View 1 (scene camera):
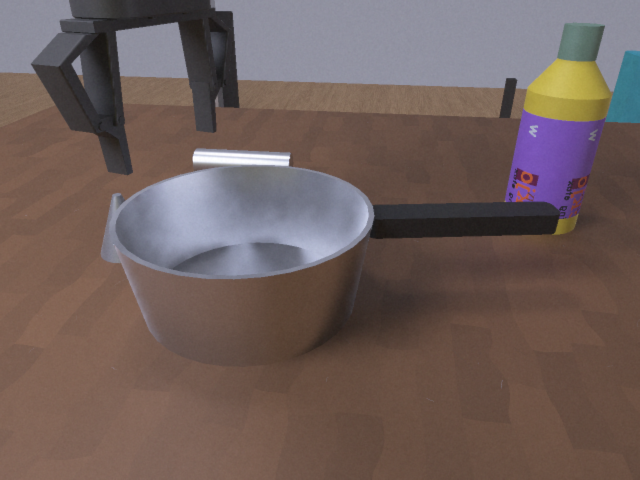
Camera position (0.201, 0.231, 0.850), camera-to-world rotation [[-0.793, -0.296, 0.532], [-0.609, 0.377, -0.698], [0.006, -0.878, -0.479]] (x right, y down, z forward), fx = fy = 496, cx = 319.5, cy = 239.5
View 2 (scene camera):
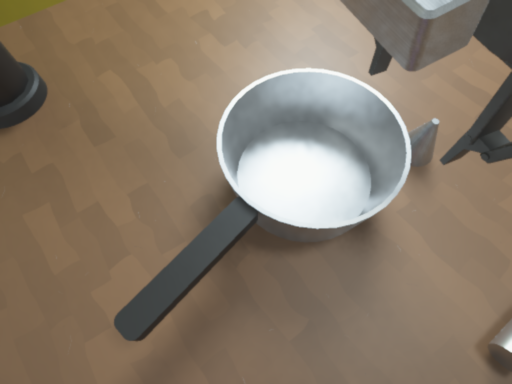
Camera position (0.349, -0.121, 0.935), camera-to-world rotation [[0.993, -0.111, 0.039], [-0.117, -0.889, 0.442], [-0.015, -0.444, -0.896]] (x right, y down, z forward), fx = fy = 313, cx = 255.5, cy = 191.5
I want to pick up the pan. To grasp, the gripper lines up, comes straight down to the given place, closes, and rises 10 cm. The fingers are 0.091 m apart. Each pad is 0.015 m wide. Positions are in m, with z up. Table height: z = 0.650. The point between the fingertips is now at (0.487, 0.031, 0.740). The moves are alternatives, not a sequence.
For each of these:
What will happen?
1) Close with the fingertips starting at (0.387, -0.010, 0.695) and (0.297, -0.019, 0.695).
It swings in the fingers, since they grip too far from its center of mass.
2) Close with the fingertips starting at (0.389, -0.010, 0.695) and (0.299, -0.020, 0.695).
It swings in the fingers, since they grip too far from its center of mass.
